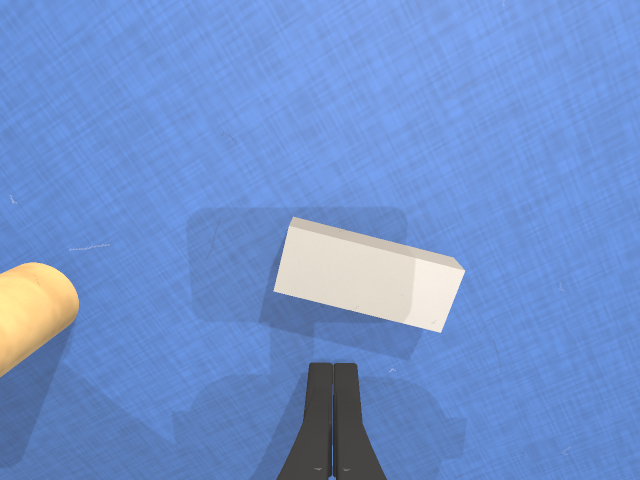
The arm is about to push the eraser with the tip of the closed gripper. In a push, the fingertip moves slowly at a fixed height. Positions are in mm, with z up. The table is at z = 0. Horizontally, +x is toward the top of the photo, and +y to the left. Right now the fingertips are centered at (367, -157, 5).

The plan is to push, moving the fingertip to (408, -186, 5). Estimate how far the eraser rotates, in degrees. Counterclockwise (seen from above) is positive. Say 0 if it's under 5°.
42
